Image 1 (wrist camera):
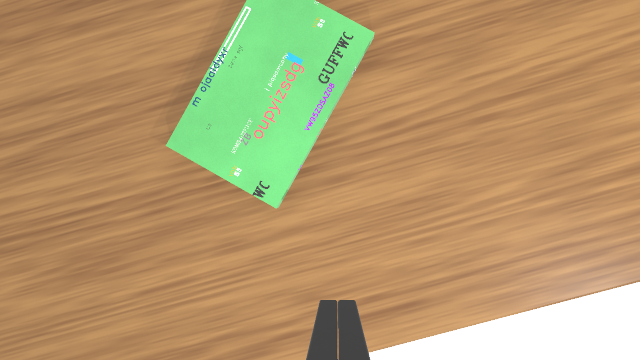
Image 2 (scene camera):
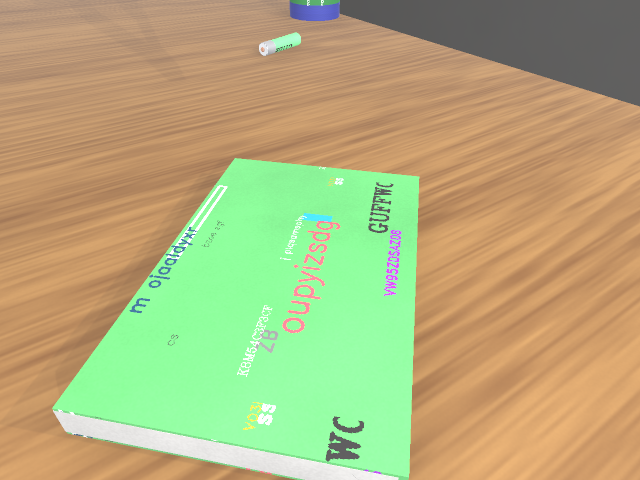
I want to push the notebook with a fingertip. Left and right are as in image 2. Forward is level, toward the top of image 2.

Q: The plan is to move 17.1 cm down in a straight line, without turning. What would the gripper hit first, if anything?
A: The table
